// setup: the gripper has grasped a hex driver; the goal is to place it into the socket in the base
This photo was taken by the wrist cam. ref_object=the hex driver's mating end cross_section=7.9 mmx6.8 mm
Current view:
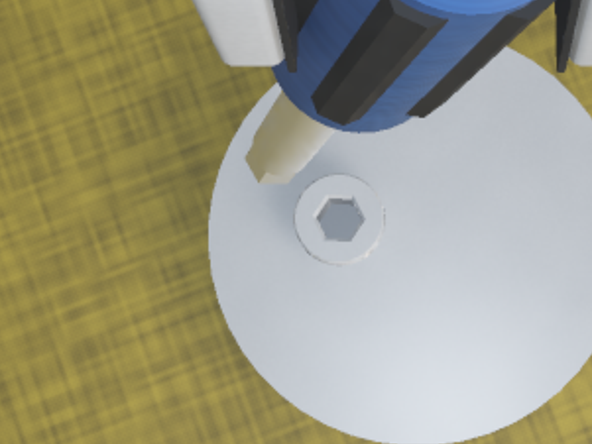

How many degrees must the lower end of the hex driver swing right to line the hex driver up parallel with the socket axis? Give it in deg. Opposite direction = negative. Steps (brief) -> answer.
Lower end at (272, 159)
50 mm back along its center line: (327, 84)
If it were straight, that would be at (231, 95)
The difference has a component of 95.2 px right
At about 9.05 px/mm, that's 95.2 / 9.05 = 10.5 mm
Its top leans asin(10.5 / 50) = 12° that way, so its lower end points left
Final answer: +12
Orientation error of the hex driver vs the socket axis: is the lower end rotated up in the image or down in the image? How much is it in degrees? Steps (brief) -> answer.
Lower end at (272, 159)
50 mm back along its center line: (327, 84)
If it were straight, that would be at (231, 95)
The difference has a component of 12.8 px up in the image
At about 8.9 px/mm, that's 12.8 / 8.9 = 1.4 mm
Its top leans asin(1.4 / 50) = 2° that way, so its lower end points down in the image
Final answer: Down, 2°
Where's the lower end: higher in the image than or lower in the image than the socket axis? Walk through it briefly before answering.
Lower end at (272, 159), socket at (338, 217)
Gap along the axis ≈ 85.5 mm
Pushed straight in, it lands at (315, 225)
Its miss has a component of 7.0 px down in the image
Scale that way ≈ 5.45 px/mm
Offset = 7.0 / 5.45 = 1.3 mm
Final answer: Lower
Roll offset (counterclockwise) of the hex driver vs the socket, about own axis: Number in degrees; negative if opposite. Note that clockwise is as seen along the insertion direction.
+3
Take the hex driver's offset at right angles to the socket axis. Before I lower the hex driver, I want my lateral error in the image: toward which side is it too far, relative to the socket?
The left.
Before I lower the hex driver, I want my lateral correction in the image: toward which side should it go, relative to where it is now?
The right.
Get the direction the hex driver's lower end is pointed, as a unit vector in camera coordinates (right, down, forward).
[-0.20, 0.20, 0.96]
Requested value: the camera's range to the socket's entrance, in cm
33.7 cm
